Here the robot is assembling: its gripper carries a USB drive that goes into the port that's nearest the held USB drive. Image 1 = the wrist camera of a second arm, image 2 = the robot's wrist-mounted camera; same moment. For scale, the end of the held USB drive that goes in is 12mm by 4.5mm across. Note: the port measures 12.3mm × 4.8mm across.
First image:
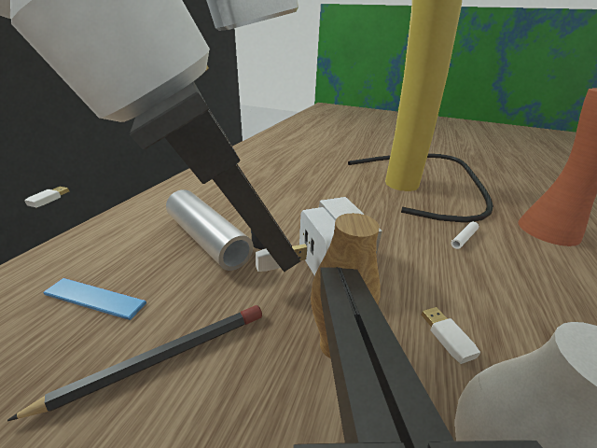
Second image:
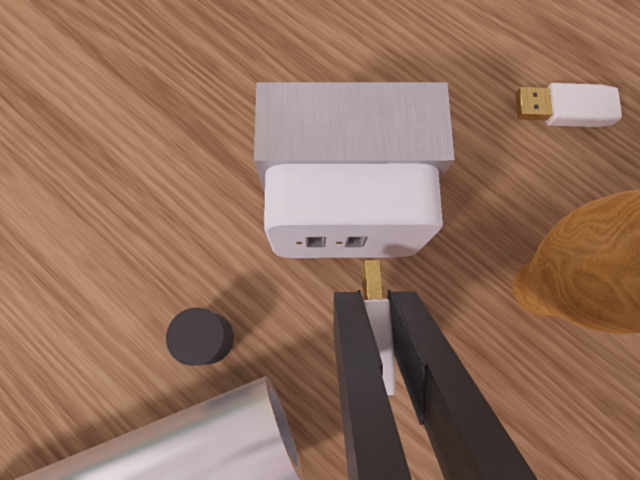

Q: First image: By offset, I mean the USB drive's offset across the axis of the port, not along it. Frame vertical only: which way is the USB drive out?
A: Toward the bottom
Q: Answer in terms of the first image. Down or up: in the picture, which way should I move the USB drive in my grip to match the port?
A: up
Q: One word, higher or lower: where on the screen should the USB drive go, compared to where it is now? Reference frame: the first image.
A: higher
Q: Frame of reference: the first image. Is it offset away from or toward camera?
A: Toward
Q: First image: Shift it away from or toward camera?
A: Away
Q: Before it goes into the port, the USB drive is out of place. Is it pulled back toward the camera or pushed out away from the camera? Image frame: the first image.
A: Pulled back
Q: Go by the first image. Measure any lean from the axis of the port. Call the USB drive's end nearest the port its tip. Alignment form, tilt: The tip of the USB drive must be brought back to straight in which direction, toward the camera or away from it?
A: The tip must be brought back 2.6° toward the camera.
